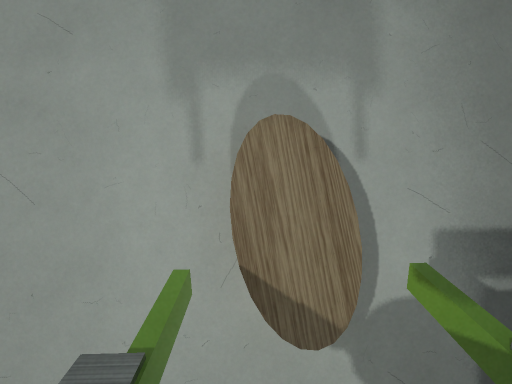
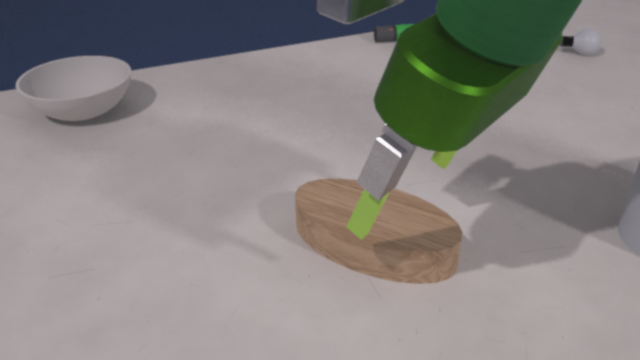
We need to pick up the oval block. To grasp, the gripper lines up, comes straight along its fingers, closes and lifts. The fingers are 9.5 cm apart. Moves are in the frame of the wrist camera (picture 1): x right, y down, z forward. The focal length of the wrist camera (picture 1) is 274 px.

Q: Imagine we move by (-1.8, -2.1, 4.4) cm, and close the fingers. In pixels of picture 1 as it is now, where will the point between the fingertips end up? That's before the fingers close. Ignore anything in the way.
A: (258, 219)

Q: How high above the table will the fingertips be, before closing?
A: 1.2 cm

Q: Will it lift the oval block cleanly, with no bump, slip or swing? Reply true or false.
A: false

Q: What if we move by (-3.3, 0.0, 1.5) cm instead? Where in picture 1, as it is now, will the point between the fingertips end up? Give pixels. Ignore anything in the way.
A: (227, 267)

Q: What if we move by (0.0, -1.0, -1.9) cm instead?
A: (307, 266)

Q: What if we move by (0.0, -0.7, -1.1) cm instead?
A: (303, 266)

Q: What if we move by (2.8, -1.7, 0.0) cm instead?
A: (362, 238)
